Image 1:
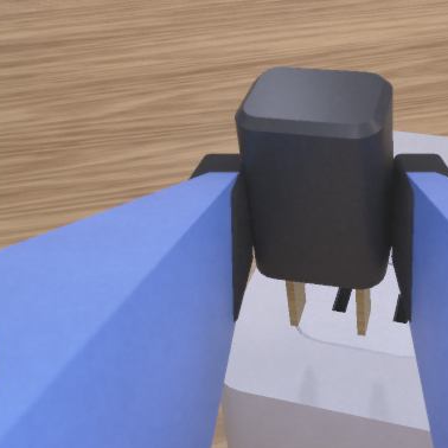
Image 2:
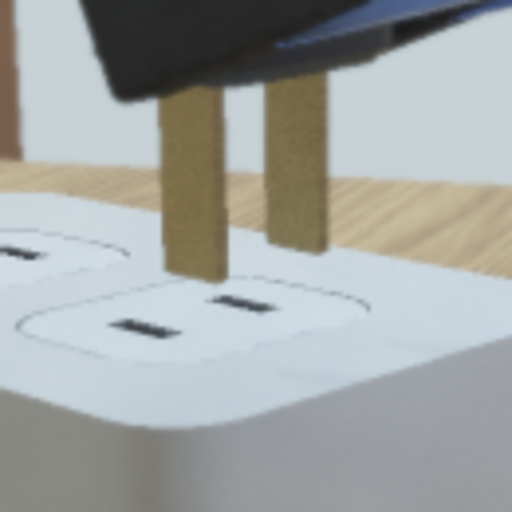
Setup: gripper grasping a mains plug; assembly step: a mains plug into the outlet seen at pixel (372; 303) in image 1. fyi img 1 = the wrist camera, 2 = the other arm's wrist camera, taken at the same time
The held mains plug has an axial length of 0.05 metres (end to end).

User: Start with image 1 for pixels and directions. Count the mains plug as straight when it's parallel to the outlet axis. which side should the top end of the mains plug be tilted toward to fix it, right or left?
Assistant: right

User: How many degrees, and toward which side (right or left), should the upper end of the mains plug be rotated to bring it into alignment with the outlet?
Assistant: 2° to the right

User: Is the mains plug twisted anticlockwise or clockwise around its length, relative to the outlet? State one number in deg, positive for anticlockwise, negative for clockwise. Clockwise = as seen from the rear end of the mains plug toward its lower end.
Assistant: 2

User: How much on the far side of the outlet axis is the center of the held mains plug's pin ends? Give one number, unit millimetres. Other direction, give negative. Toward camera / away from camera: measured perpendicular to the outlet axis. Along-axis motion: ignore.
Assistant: -11.3

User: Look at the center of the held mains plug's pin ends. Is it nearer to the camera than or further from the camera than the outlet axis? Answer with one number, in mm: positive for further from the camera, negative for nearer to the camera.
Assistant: -11.3

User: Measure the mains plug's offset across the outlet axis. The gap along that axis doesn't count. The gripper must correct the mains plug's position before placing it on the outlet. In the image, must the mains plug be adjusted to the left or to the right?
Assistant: To the right

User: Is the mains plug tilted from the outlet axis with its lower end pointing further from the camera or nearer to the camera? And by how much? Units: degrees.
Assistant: further, 1°

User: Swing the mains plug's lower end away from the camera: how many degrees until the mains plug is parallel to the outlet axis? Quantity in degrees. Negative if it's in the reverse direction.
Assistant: -1

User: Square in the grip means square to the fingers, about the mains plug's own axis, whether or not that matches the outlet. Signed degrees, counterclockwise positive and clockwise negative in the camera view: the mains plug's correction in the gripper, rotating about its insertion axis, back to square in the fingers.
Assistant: 13°

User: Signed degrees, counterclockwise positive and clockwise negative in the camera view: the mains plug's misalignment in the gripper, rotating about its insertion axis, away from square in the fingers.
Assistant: -13°
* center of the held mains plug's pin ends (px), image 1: (331, 318)
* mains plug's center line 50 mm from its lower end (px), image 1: (314, 93)
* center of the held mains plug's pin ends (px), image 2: (248, 264)
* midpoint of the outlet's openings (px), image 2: (195, 316)
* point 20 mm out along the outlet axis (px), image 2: (189, 102)
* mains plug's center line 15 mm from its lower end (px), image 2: (244, 90)
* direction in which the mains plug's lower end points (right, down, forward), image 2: [0.01, 0.95, 0.31]
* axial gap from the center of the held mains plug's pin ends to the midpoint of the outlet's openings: 7.8 mm
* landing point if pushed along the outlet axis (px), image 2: (249, 351)
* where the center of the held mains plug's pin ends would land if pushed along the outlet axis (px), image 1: (331, 346)
